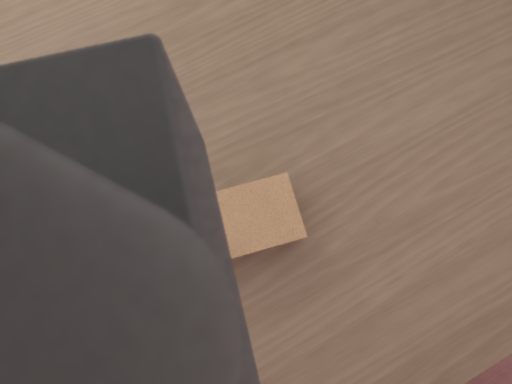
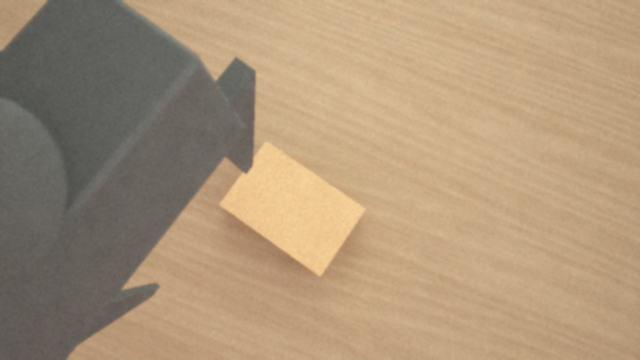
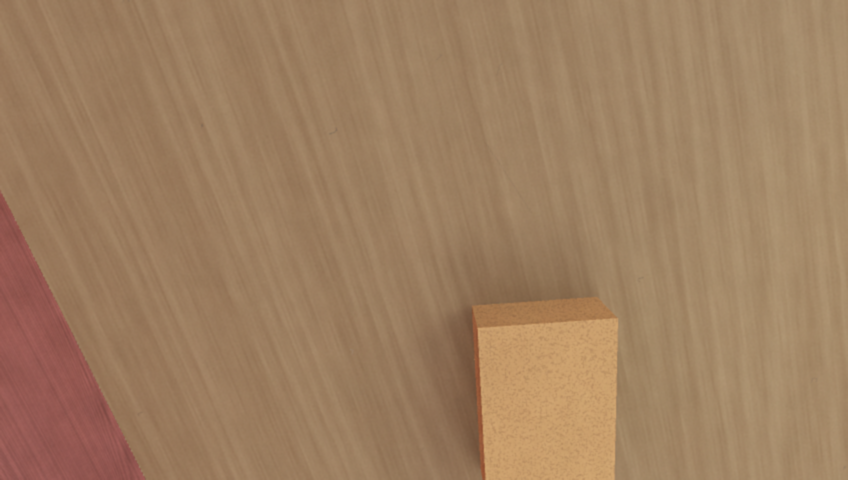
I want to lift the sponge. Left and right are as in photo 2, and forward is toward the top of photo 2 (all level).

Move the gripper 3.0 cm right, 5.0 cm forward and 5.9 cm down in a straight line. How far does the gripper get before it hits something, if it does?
All the way
